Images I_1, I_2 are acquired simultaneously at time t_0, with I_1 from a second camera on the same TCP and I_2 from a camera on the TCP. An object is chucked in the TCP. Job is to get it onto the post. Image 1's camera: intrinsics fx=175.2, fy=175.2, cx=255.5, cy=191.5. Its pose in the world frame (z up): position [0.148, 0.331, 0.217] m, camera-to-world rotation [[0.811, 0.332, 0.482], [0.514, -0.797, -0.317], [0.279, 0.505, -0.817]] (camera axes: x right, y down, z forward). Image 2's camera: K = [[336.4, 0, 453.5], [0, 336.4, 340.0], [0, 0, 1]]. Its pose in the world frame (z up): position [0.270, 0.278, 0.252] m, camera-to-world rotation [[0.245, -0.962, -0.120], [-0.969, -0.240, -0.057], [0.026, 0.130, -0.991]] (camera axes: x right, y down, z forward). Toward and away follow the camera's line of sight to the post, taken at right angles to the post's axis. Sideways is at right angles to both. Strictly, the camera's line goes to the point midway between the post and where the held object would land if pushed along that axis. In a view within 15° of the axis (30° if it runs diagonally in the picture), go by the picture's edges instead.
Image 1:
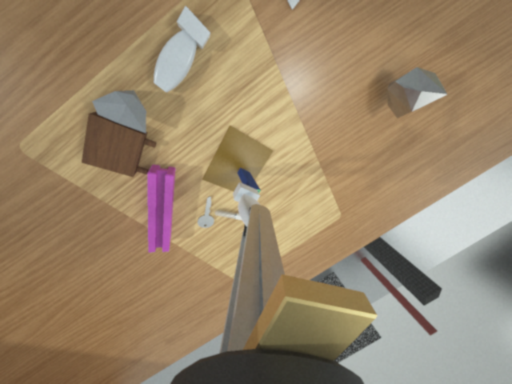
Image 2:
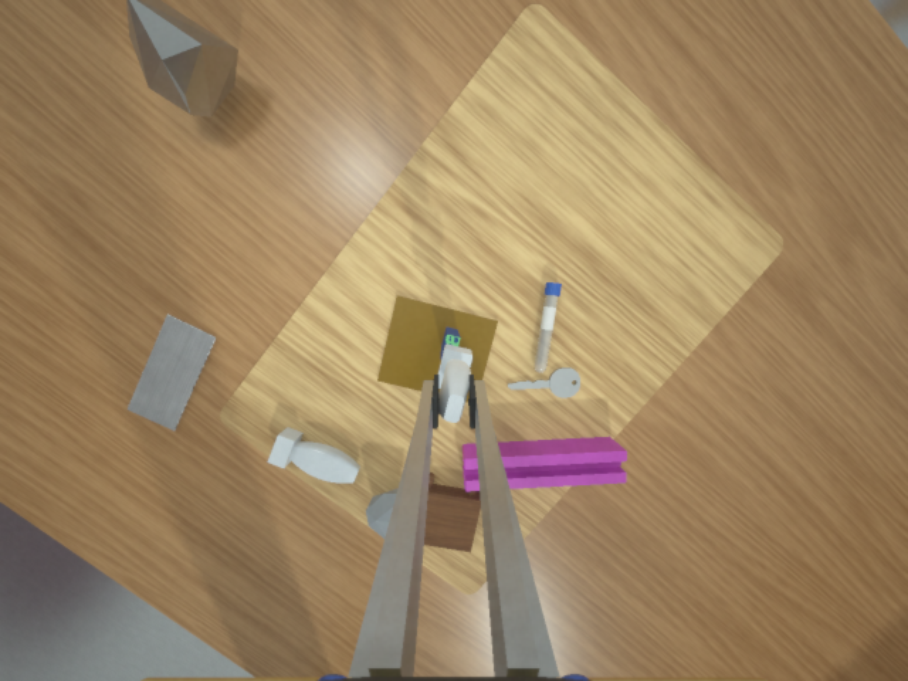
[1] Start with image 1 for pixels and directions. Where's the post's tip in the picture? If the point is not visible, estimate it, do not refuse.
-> (253, 190)
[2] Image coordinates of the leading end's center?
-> (245, 192)
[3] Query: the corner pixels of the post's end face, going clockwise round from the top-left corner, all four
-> (249, 185), (261, 190), (257, 196), (245, 191)
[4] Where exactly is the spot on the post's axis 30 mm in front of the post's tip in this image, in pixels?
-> (261, 206)
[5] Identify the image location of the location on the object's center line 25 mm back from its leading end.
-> (249, 204)
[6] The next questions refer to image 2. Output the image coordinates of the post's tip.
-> (450, 348)
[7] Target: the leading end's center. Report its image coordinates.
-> (454, 365)
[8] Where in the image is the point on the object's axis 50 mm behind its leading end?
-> (454, 396)
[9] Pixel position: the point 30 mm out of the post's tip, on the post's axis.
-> (451, 357)
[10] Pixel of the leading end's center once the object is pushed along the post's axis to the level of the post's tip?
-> (454, 364)
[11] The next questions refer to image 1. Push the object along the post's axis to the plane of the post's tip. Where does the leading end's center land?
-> (244, 191)
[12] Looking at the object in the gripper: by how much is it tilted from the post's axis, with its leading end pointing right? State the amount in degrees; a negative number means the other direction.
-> 3
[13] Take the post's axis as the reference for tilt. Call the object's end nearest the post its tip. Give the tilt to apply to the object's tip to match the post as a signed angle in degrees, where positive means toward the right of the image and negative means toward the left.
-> -3°
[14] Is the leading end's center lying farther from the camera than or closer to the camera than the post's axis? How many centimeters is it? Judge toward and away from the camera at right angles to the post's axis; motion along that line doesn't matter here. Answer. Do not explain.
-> Closer, 0.45 cm
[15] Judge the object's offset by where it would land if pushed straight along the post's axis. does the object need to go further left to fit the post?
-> no
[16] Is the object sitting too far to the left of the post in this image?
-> Yes
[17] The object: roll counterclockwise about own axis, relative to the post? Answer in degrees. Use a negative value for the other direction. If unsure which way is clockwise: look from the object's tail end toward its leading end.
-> 1
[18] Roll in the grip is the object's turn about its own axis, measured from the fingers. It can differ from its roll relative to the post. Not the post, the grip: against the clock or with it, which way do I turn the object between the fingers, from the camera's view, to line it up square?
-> against
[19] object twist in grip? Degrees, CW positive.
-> +14°
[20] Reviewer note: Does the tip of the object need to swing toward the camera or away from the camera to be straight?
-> The tip needs to swing 4° toward the camera.
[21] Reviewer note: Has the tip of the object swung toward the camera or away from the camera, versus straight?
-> The tip has swung 4° away from the camera.
